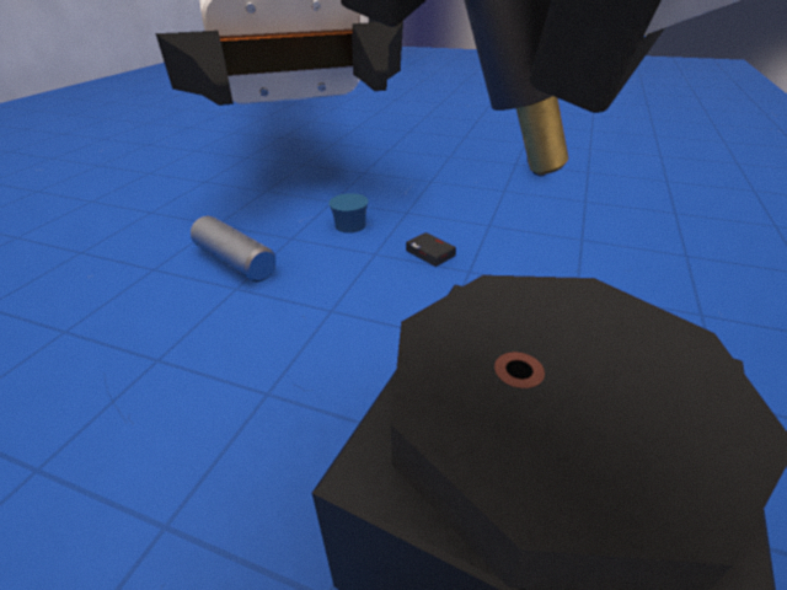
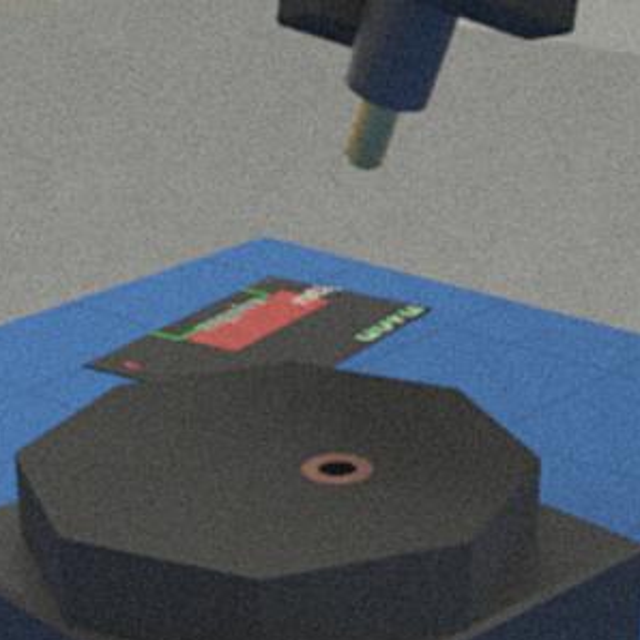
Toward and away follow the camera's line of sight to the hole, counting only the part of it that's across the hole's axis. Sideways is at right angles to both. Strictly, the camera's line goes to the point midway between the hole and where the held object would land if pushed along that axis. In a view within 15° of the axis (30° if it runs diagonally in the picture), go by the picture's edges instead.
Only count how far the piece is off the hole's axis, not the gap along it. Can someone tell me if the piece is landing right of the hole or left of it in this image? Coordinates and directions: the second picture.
It's landing right of it.
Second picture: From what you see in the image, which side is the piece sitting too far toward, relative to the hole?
The right
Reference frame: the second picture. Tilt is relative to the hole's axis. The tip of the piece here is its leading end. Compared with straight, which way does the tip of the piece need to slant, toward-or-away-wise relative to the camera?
Toward the camera
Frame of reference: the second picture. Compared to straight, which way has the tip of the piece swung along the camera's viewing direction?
Away from the camera
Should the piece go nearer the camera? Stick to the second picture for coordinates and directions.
Yes
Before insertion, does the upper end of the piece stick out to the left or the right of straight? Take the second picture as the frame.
right
